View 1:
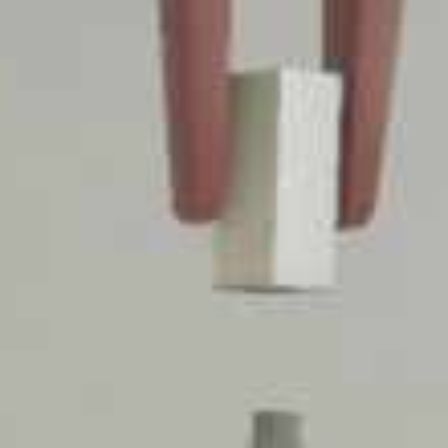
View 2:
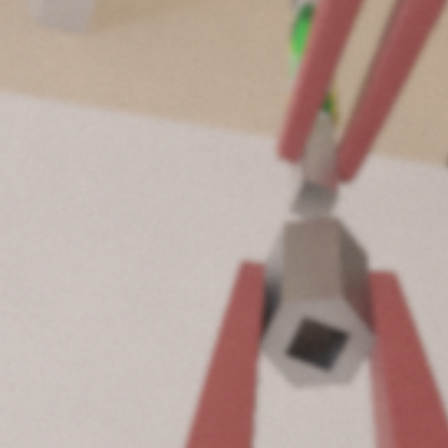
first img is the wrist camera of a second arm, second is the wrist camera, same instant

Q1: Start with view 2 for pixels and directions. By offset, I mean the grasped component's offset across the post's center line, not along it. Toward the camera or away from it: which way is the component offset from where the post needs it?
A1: Away
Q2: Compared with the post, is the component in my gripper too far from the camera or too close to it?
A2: It's too far from the camera.
